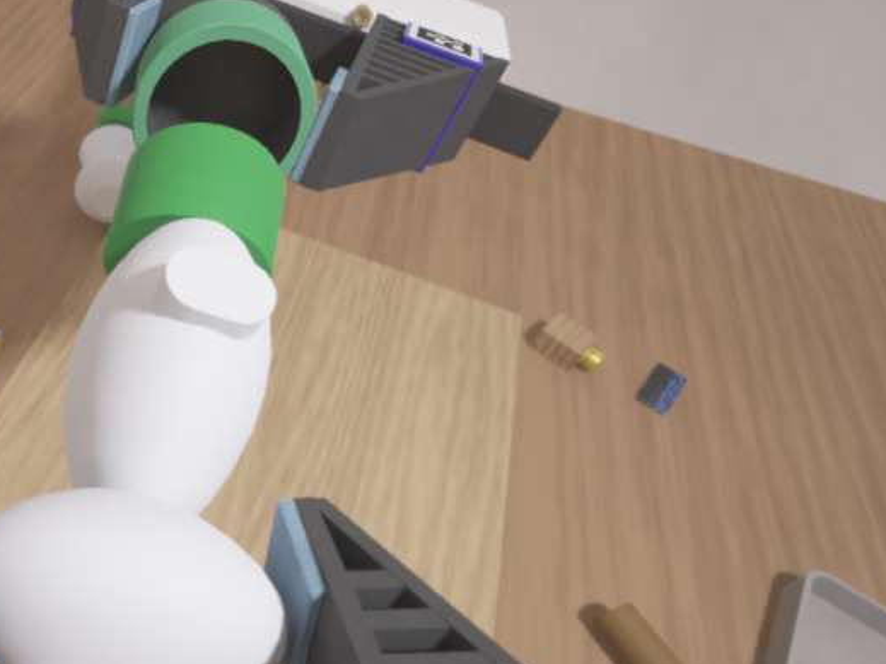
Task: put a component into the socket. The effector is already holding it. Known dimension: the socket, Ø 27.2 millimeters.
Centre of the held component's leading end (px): [204, 181]

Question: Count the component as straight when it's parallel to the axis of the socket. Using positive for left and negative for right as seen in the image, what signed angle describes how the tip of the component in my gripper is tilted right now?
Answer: -12°

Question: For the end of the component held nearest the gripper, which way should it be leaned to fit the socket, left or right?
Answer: right
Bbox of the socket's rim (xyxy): [146, 40, 301, 191]
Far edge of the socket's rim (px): [227, 191]
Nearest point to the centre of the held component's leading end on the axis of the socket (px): [227, 171]
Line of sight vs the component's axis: 47°

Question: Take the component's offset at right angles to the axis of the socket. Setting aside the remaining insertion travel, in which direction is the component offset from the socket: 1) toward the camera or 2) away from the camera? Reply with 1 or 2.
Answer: 2

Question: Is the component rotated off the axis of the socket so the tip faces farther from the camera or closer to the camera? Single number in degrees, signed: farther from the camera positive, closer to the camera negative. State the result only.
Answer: -22
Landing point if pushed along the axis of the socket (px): [202, 129]
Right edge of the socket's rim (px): [301, 109]
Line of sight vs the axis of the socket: 21°
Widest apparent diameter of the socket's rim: 159 px
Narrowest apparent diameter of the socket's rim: 147 px
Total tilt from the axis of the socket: 24°
